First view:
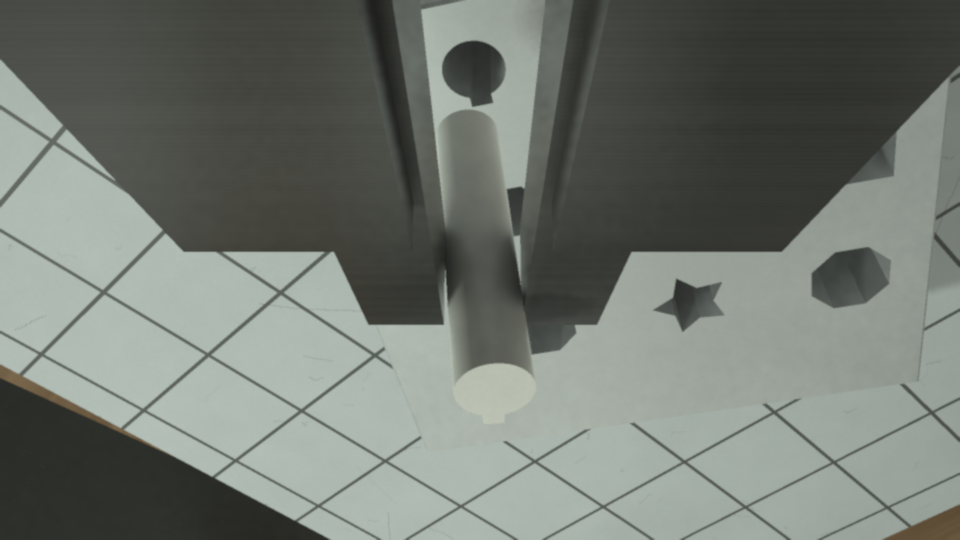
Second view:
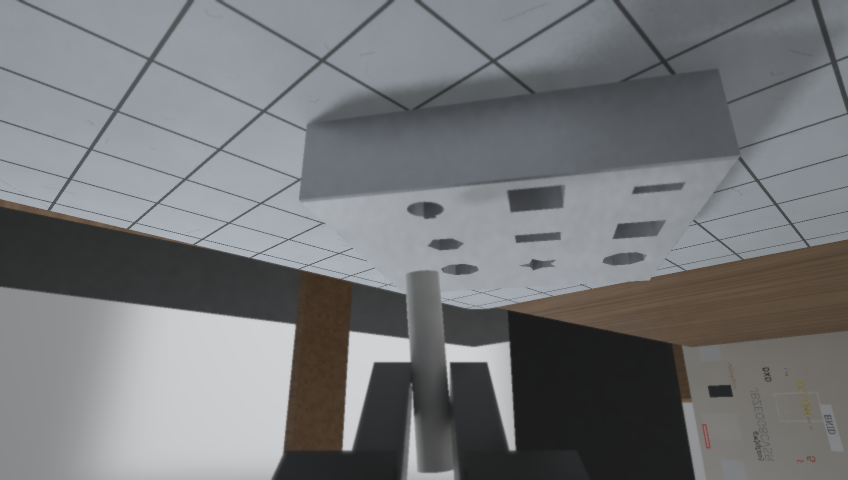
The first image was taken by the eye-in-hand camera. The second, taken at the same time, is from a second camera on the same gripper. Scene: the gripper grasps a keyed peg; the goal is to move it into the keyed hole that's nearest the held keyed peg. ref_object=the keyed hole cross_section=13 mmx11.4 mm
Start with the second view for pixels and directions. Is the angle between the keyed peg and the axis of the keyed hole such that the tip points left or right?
Left
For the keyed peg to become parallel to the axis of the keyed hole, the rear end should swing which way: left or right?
Left
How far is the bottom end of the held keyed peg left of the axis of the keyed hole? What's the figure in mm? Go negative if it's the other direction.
+1
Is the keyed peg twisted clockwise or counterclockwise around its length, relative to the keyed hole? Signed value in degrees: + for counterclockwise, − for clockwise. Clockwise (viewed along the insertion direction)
-13
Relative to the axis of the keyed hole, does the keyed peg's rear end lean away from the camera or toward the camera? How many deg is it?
Away, 4°
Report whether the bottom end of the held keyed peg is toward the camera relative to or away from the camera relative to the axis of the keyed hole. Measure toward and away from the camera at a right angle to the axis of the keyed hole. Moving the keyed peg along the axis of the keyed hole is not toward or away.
Away
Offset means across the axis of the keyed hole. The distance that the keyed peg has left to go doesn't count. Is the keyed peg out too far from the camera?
Yes
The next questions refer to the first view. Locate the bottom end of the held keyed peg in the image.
(467, 135)
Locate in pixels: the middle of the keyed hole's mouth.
(473, 70)
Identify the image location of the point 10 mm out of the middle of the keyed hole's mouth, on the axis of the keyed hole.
(473, 98)
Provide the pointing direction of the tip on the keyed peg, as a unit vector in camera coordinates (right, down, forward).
[-0.08, -0.69, 0.72]
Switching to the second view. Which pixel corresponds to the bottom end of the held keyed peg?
(422, 274)
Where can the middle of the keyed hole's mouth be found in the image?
(425, 209)
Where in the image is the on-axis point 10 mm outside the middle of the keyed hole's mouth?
(425, 240)
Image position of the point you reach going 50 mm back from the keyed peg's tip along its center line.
(435, 458)
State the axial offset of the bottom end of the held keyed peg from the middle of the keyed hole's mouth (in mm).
20 mm
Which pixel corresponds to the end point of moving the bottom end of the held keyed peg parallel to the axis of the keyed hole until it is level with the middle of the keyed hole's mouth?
(422, 210)
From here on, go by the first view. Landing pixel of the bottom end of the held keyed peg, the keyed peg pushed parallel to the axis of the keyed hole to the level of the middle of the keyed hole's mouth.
(468, 74)
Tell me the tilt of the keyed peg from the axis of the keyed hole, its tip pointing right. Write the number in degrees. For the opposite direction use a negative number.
-4
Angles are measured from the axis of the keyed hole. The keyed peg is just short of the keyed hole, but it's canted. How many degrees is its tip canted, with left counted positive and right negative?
+4°
